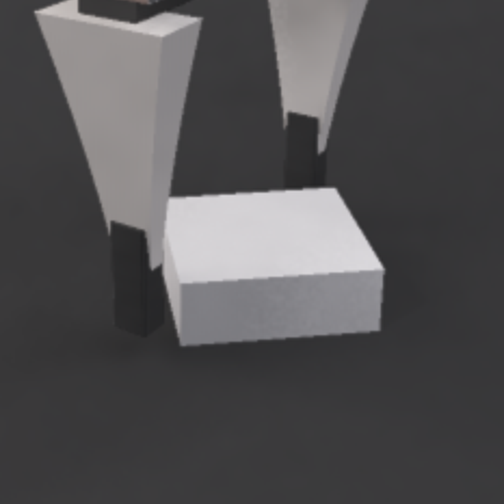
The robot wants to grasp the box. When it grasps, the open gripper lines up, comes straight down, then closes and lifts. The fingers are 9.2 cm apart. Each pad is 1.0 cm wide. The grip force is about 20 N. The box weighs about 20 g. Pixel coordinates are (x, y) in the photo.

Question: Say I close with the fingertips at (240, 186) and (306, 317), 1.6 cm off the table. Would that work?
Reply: Yes
